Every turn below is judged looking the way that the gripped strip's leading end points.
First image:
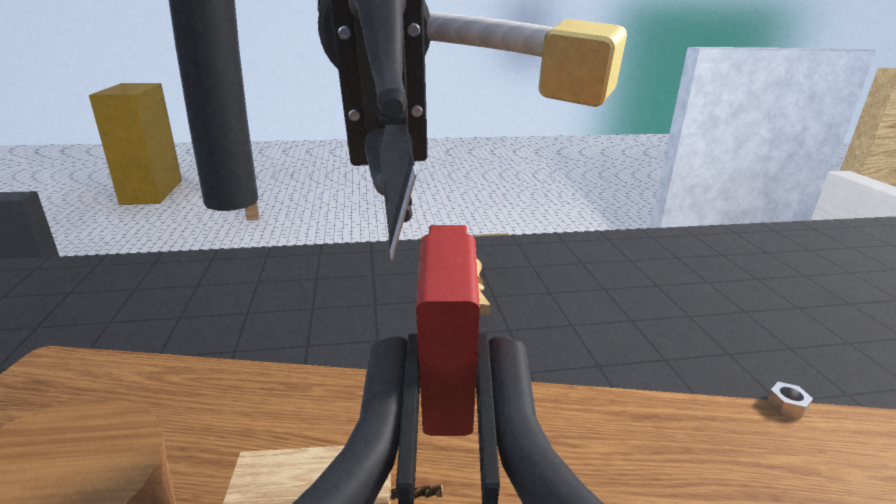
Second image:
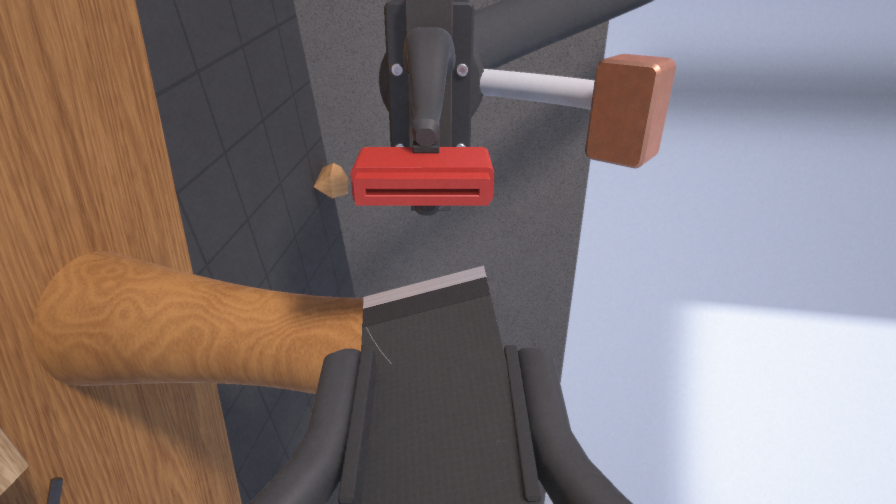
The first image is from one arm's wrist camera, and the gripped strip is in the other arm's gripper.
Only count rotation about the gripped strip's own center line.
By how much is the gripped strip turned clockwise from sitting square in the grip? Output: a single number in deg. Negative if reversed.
-15.2
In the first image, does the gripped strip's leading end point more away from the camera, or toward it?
toward
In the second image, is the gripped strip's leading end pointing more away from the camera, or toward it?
away
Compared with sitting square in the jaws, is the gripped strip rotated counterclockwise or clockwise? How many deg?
counterclockwise, 15.2°
